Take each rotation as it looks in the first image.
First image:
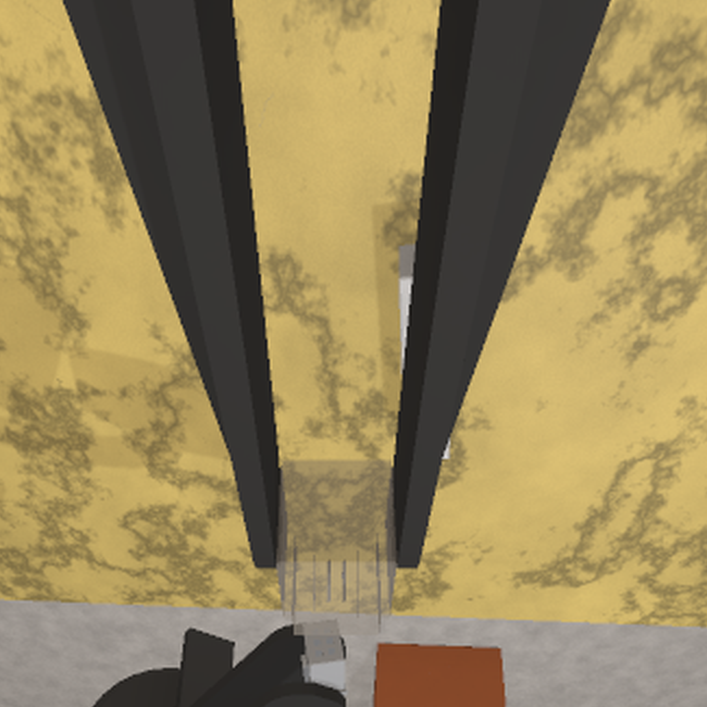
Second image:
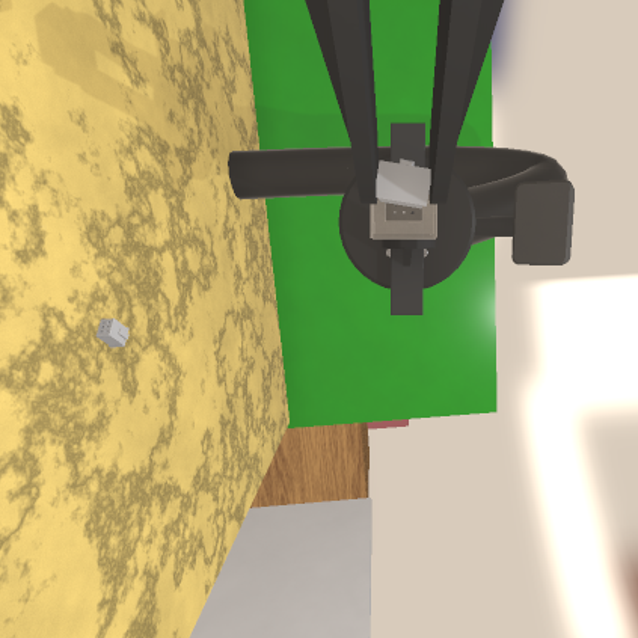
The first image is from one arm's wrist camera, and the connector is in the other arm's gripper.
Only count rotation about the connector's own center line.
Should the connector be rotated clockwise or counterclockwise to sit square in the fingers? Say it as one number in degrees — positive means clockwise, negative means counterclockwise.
9

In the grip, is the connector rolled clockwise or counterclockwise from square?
Counterclockwise
